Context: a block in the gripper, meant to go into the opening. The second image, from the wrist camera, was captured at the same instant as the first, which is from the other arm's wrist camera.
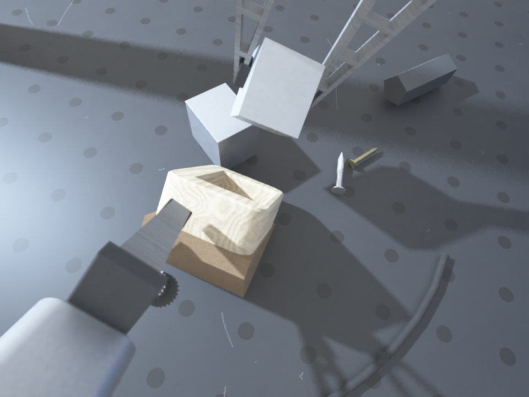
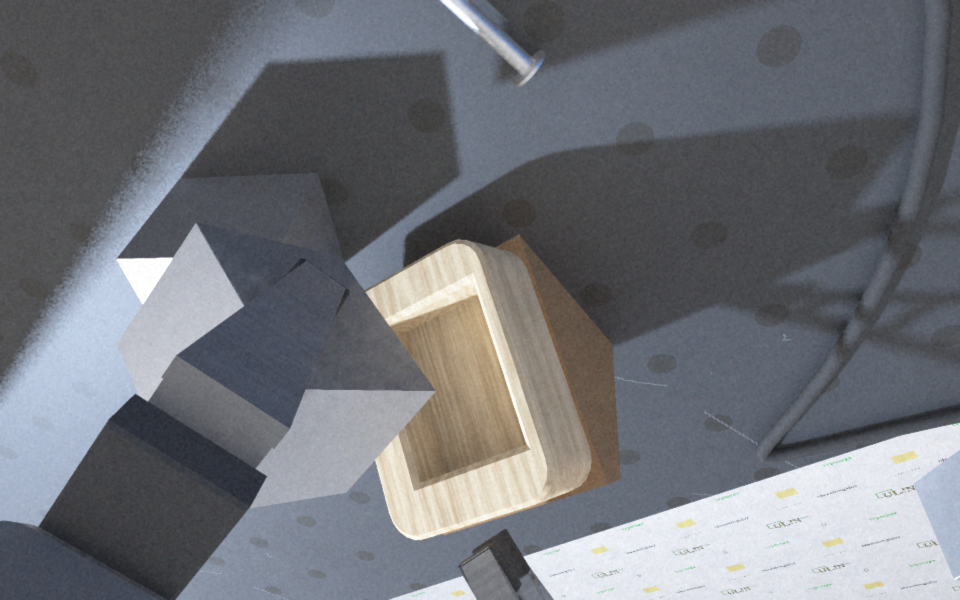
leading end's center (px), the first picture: (260, 126)
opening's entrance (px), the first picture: (240, 185)
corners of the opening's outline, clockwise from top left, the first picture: (198, 177), (225, 171), (275, 191), (261, 203)
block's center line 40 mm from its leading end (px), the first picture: (281, 70)
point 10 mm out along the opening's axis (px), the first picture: (245, 172)
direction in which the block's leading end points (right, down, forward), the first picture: [-0.35, 0.92, 0.17]
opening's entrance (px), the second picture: (443, 383)
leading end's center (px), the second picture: (343, 370)
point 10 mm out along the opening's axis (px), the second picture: (425, 384)
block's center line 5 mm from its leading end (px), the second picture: (330, 370)
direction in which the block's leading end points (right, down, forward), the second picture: [0.55, 0.12, 0.83]
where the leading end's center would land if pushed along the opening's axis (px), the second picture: (434, 369)
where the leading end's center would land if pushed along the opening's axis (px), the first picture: (240, 183)
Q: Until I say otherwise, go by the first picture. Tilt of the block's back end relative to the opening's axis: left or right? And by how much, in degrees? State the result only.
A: right, 1°
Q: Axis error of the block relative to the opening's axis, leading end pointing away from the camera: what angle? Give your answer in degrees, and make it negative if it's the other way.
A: -3
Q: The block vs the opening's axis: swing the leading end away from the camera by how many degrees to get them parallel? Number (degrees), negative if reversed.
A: 3
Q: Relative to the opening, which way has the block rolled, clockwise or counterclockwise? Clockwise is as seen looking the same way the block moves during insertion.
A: counterclockwise
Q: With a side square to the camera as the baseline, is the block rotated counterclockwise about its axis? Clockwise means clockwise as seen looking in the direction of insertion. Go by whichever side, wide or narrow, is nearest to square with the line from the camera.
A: yes
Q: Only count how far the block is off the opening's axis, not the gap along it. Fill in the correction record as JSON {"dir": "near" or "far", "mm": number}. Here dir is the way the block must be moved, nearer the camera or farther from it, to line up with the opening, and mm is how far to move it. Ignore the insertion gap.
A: {"dir": "near", "mm": 5.8}
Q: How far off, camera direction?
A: 5.8 mm too far from the camera.
